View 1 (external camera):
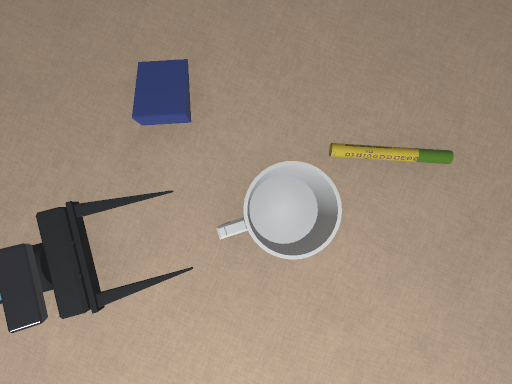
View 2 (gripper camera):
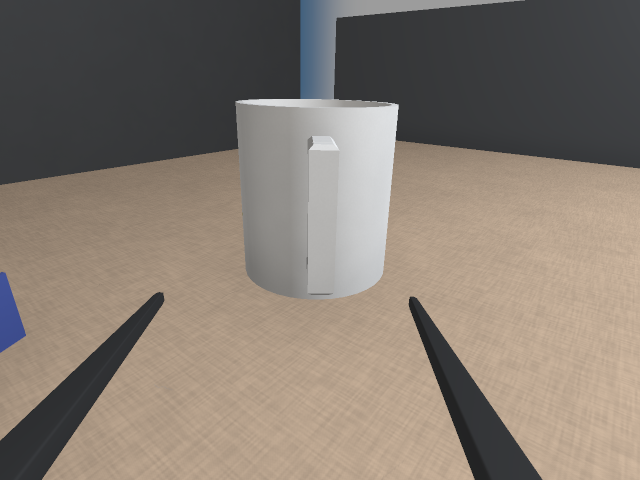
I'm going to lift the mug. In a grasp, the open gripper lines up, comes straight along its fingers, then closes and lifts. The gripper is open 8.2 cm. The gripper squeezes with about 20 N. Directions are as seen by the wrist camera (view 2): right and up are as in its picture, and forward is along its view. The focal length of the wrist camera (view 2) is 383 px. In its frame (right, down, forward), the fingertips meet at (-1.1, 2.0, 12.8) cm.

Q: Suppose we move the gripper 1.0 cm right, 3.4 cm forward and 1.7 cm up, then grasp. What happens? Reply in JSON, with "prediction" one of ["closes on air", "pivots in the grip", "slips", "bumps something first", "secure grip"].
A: {"prediction": "closes on air"}
